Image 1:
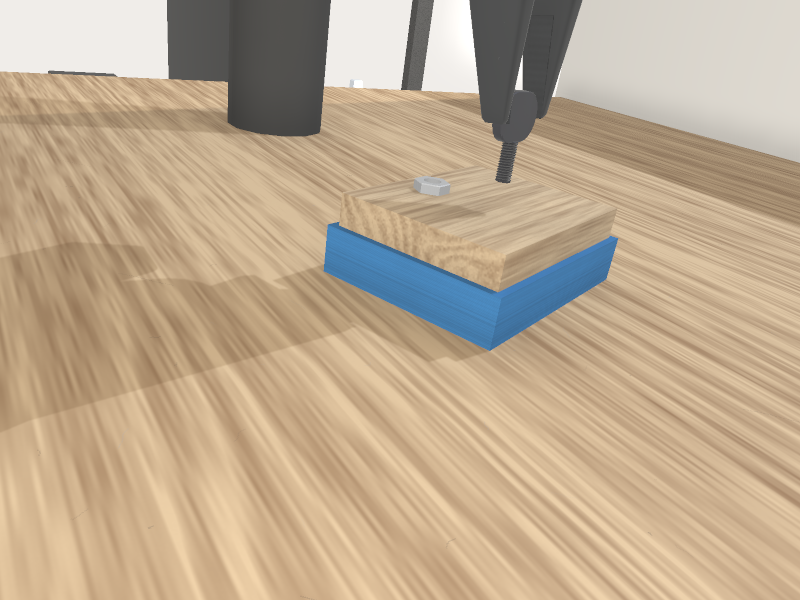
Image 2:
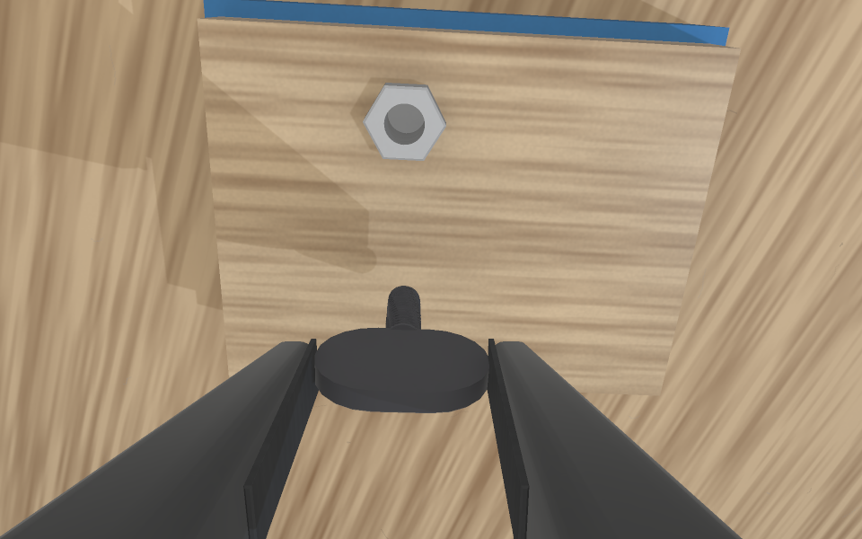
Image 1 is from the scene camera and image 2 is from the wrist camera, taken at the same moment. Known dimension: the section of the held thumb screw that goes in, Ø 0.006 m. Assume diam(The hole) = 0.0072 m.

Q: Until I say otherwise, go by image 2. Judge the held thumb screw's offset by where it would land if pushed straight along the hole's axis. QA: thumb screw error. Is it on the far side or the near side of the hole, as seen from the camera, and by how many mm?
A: Far side, 30.0 mm
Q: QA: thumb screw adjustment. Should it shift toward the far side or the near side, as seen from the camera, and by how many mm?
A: Near side, 30.0 mm
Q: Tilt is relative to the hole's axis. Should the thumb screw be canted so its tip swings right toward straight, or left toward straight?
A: Right
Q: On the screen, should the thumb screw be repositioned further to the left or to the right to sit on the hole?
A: It should be repositioned further to the left.
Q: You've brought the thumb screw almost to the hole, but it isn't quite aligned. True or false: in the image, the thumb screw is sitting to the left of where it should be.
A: False
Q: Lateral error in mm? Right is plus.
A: 3.8 mm
